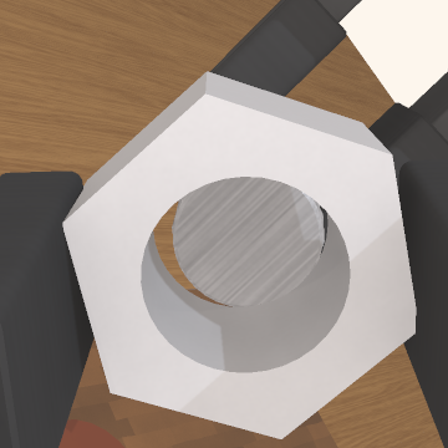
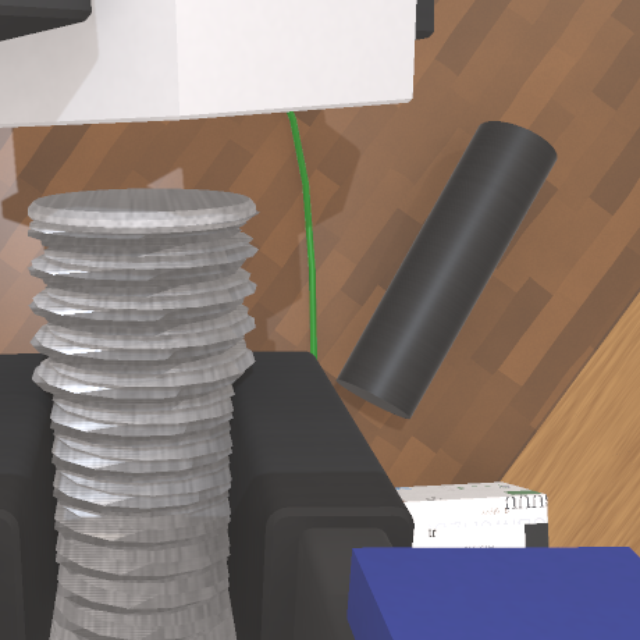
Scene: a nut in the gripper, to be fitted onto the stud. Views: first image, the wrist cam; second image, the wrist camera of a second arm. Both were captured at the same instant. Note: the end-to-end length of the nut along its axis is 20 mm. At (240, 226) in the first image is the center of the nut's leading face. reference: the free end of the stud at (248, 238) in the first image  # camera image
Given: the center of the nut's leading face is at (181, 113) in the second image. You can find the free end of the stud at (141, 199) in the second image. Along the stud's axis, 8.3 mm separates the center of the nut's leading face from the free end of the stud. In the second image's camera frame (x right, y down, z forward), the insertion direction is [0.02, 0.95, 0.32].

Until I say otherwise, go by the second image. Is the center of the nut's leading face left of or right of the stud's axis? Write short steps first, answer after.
Leading end at (181, 113), stud at (141, 199)
Gap along the axis ≈ 8.3 mm
Pushed straight on, it lands at (180, 200)
Its miss has a component of 39.1 px right
Scale that way ≈ 10.0 px/mm
Offset = 39.1 / 10.0 = 3.9 mm
Answer: Right

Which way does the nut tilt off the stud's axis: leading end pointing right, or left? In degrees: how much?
Right, 2°

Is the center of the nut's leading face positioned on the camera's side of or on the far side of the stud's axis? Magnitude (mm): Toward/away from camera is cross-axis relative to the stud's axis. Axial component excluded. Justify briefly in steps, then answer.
The second image: leading end at (181, 113), stud at (141, 199)
The first image: leading end at (240, 226), stud at (248, 238)
Let g be the gap along the axis, d the offset away from the second image's camera, and s the offset to the right in the second image
s ≈ 3.9 mm
In the second image it looks 8.0 mm out along the axis: 0.99 g + 0.11 d = 8.0
In the first image it looks -1.0 mm across the axis (right is positive): -0.75 d - 0.66 s = -1.0
Solving: g = 8.3 mm, d = -2.1 mm
Answer: Camera's side, 2.1 mm
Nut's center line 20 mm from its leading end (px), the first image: (245, 277)
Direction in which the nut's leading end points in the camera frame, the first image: [-0.04, -0.30, 0.95]
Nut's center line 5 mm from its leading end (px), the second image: (179, 58)
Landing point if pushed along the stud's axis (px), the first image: (240, 211)
